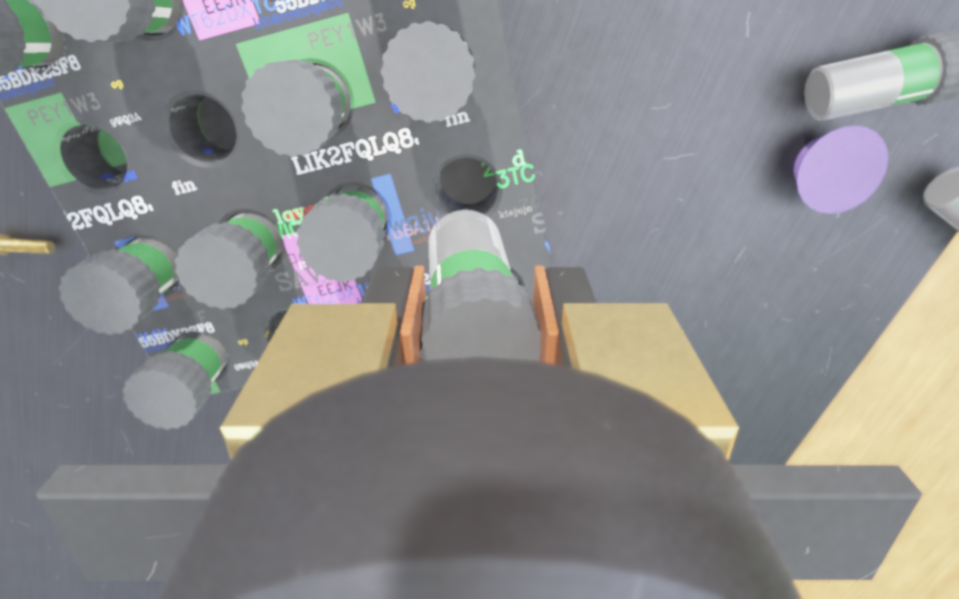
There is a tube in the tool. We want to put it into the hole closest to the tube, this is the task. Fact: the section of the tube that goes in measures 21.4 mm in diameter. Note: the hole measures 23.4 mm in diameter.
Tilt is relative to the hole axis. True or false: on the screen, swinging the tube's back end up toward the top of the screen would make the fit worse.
False

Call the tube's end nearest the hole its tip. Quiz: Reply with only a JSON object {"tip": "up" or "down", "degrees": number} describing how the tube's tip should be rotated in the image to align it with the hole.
{"tip": "down", "degrees": 6}

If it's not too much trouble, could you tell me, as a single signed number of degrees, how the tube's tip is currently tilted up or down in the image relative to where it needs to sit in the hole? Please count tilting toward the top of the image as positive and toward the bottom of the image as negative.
+6°

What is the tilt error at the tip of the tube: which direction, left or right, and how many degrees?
Left, 5°

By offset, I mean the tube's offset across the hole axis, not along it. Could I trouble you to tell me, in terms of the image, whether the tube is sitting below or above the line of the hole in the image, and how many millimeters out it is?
Below, 4.5 mm
